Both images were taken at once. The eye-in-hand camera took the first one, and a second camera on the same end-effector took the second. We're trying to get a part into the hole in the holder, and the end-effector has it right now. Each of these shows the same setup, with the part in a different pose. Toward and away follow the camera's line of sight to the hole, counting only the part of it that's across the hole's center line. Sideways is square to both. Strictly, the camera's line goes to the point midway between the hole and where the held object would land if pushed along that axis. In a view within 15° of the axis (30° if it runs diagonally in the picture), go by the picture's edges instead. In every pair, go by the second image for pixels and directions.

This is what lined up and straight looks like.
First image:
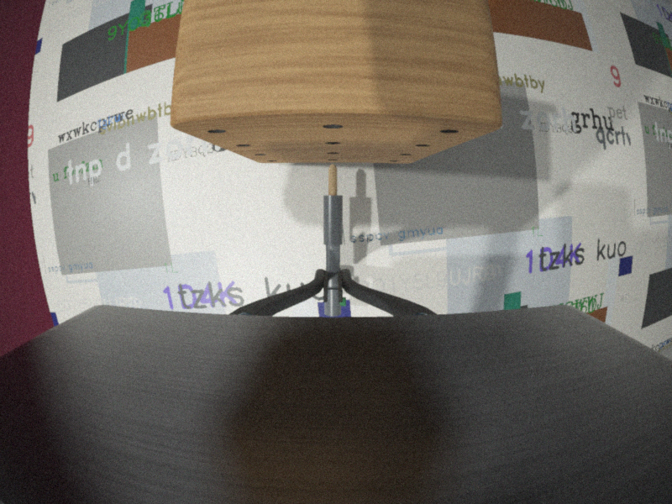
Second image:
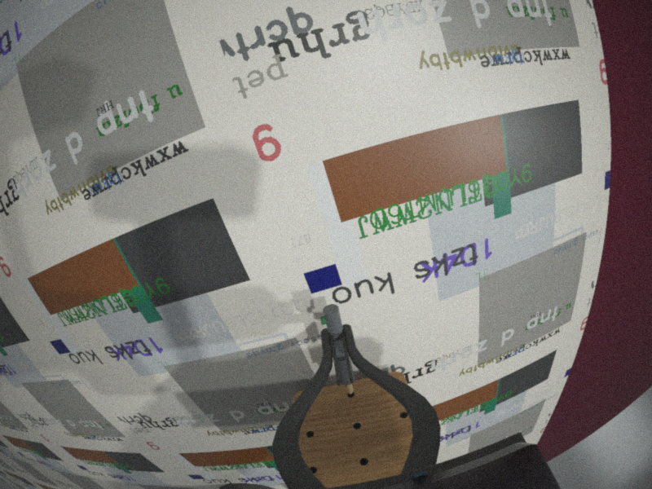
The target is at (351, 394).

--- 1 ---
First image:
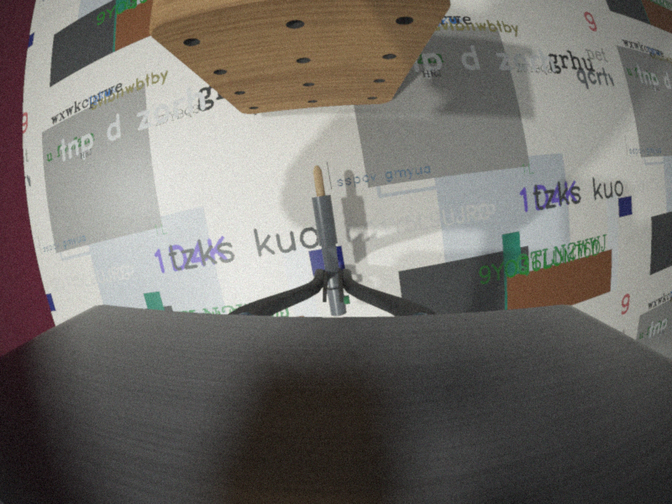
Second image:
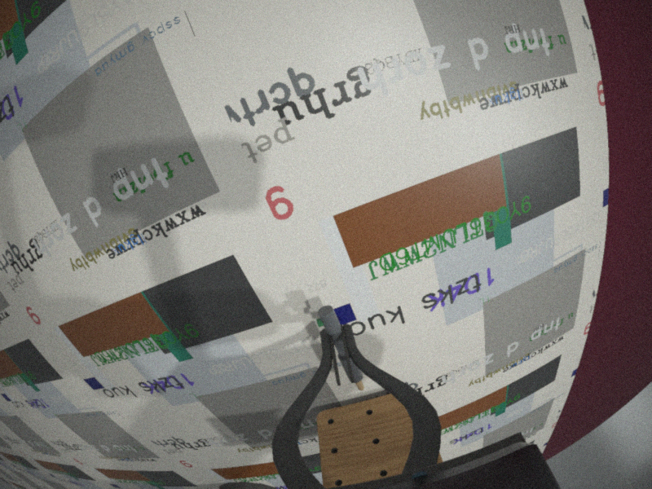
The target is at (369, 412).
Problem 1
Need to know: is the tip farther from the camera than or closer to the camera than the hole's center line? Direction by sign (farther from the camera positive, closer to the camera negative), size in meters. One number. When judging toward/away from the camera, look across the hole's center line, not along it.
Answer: -0.0011
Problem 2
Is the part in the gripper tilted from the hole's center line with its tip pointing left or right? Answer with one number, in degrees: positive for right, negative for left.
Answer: 4
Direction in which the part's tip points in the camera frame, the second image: [0.33, 0.85, 0.41]

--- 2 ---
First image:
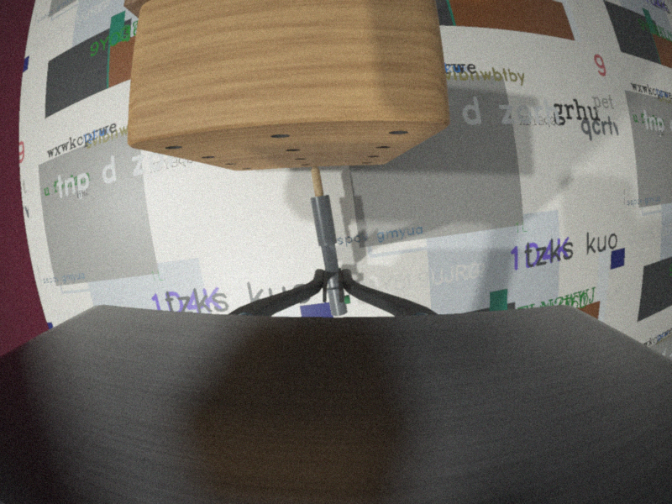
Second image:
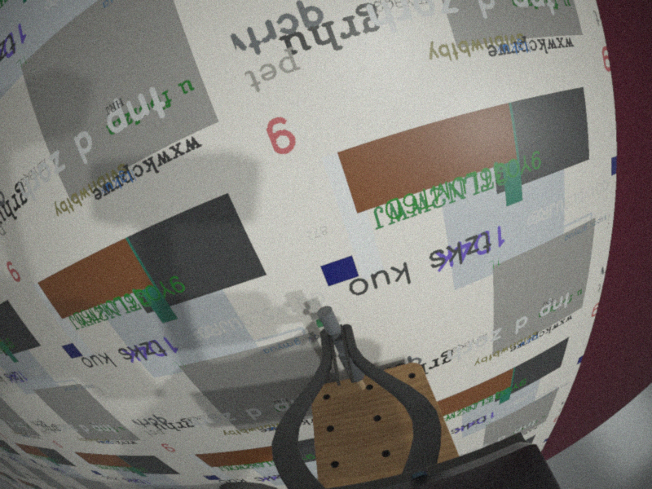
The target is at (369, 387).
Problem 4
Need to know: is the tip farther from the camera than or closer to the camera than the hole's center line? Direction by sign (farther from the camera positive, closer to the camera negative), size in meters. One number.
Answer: -0.0005
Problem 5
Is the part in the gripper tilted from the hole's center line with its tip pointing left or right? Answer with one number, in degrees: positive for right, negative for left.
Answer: 7
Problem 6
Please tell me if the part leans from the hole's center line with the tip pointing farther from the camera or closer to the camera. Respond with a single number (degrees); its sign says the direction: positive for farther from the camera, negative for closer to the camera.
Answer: 1
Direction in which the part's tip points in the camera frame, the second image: [0.35, 0.84, 0.42]

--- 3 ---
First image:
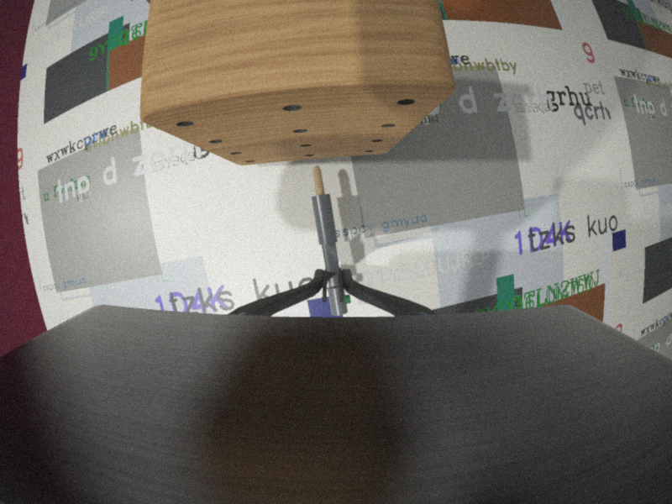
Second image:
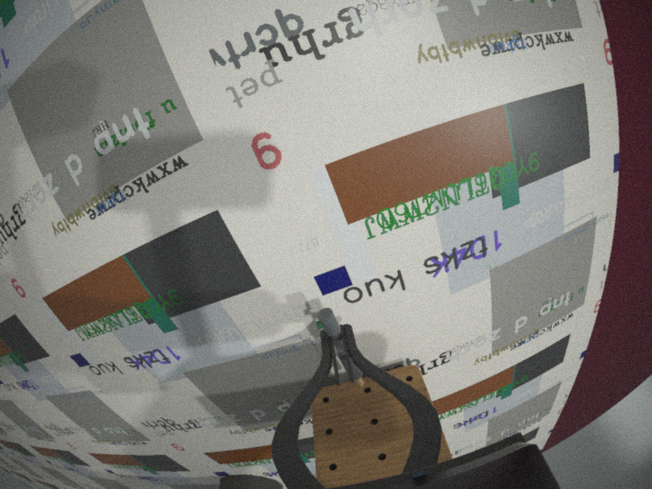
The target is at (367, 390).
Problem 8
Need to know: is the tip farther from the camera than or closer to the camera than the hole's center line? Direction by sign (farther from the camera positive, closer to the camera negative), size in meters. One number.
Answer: 0.0019
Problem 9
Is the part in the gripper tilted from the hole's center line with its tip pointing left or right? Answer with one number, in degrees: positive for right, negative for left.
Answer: 5
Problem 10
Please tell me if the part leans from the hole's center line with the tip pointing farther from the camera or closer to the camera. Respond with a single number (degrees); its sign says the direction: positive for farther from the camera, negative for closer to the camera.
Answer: 2
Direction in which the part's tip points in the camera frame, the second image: [0.34, 0.81, 0.48]

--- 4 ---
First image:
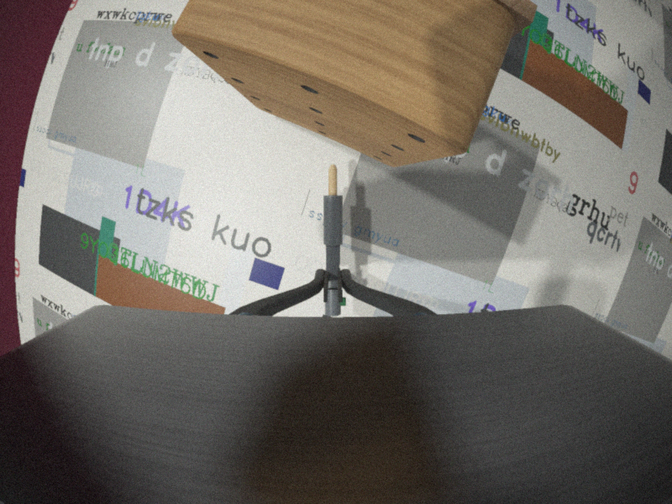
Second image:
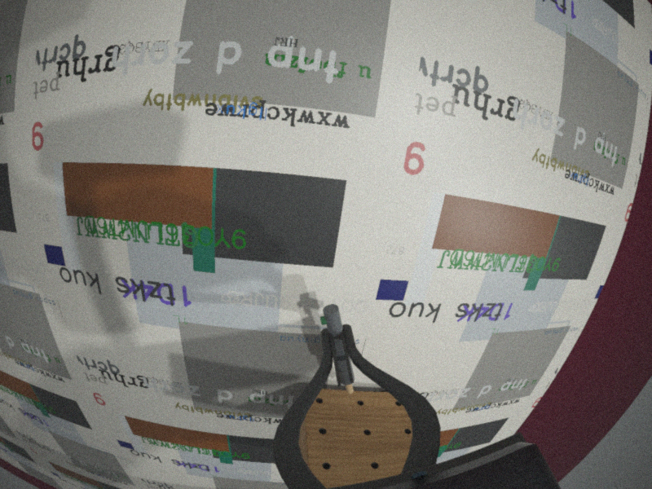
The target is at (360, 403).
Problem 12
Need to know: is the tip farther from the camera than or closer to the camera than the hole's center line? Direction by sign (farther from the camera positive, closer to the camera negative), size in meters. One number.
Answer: -0.0058
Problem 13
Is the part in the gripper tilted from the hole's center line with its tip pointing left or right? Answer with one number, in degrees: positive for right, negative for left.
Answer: 20
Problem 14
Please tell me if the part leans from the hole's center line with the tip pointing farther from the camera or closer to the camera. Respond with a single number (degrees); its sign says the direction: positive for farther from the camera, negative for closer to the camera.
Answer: 14
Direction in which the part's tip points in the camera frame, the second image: [0.19, 0.89, 0.42]

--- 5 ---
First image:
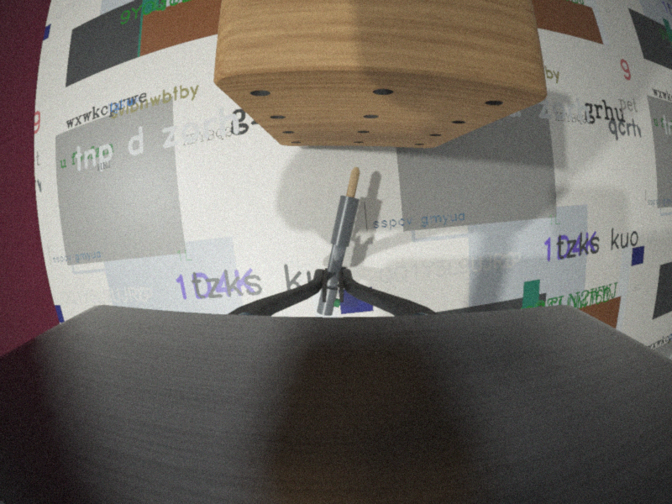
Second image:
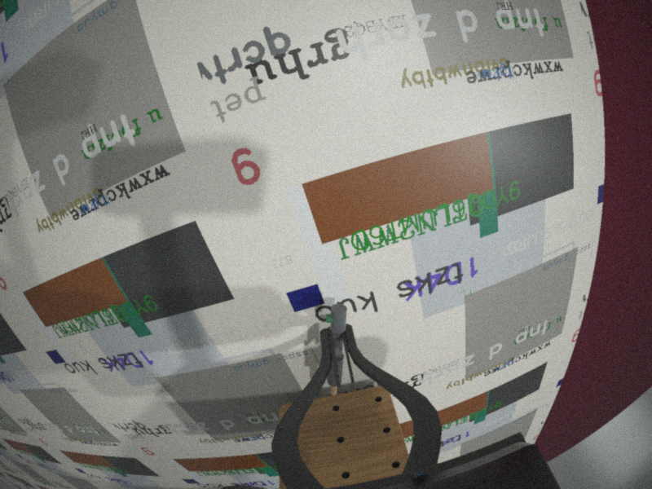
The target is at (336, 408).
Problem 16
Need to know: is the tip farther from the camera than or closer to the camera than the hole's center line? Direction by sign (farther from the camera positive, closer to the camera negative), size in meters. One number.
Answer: 0.0032
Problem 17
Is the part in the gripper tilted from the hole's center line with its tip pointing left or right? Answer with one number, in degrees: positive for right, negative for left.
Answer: -12
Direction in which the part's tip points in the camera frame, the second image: [-0.02, 0.91, 0.42]
